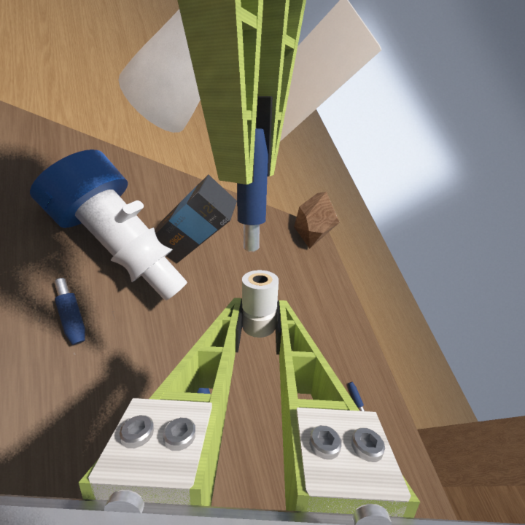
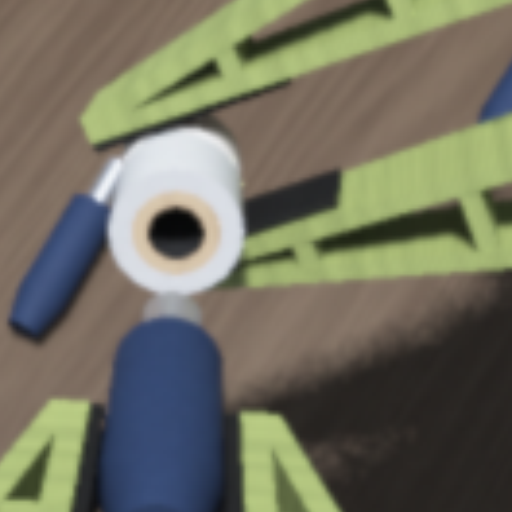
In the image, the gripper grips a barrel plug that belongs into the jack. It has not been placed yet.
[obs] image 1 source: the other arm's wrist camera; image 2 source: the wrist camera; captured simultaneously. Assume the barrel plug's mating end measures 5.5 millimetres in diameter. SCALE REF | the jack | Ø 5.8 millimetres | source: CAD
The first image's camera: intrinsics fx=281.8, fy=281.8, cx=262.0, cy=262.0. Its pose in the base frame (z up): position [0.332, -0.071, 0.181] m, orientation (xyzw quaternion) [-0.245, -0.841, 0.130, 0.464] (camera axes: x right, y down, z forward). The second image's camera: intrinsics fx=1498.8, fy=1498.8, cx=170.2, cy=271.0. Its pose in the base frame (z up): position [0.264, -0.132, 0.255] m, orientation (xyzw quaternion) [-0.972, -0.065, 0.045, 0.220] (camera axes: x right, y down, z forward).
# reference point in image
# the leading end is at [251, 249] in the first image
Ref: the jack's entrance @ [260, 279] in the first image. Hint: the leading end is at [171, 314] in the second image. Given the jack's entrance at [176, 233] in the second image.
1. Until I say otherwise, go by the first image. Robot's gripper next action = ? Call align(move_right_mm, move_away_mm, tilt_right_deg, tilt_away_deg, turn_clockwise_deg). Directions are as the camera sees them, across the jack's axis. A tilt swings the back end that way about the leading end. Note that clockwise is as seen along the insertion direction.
align(3.5, -1.8, 0, 0, 0)
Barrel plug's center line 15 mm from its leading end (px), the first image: [251, 208]
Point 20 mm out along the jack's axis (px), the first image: [261, 228]
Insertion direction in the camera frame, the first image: [-0.03, 0.89, 0.46]
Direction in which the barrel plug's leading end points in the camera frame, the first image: [-0.03, 0.89, 0.46]
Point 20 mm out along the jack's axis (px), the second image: [170, 316]
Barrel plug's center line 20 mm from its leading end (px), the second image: [164, 415]
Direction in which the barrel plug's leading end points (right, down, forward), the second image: [0.03, -0.39, 0.92]
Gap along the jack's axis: 11 mm
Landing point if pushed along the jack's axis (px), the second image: [174, 269]
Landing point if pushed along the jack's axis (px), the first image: [251, 276]
